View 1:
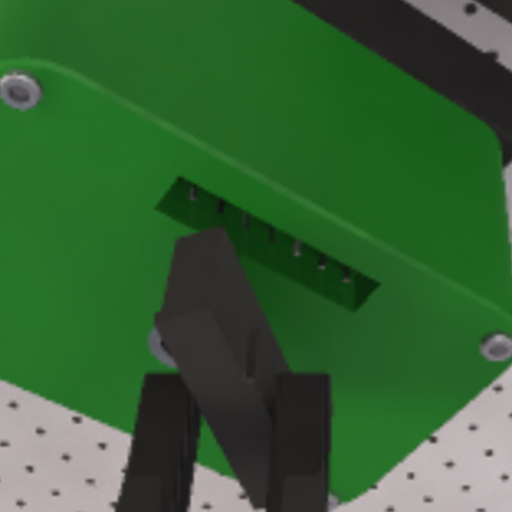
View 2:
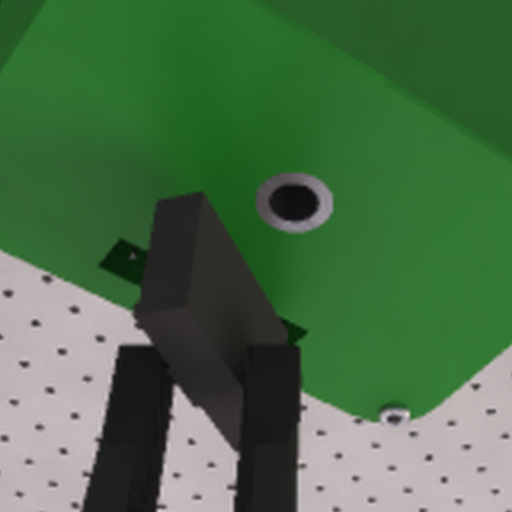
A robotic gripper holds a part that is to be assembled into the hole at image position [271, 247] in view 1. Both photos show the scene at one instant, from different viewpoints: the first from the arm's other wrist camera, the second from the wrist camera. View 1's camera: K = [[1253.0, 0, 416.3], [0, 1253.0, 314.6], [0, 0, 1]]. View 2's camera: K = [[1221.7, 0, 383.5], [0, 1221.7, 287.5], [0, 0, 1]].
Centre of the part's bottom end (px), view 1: (244, 322)
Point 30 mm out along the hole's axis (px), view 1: (254, 410)
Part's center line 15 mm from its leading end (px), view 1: (235, 390)
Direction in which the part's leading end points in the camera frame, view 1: [-0.04, -0.59, 0.80]
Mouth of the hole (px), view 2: (205, 299)
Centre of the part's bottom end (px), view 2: (226, 268)
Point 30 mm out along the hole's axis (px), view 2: (185, 458)
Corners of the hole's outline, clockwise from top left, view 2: (120, 237), (308, 331), (283, 356), (97, 266)
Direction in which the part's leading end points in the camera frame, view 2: [0.01, -0.78, 0.62]
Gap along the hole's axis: 4.2 mm
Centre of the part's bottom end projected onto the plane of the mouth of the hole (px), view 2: (228, 248)
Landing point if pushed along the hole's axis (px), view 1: (246, 302)

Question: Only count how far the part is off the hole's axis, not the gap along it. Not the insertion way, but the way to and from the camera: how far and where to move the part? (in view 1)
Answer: 10.9 mm closer to the camera

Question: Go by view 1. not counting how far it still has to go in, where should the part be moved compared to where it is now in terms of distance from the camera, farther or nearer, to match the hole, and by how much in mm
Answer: nearer, 10.9 mm

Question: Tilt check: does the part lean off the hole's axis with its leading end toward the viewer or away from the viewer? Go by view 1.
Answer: Away

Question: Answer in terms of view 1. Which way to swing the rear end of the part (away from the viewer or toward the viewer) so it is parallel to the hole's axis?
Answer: Away

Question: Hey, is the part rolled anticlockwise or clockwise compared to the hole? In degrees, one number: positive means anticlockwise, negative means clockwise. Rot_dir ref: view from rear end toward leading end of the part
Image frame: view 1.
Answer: -36

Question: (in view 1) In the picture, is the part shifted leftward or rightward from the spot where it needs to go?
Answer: It's shifted leftward.

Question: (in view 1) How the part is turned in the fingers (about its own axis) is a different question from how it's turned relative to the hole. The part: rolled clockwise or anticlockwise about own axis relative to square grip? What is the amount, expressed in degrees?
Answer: 18 degrees anticlockwise
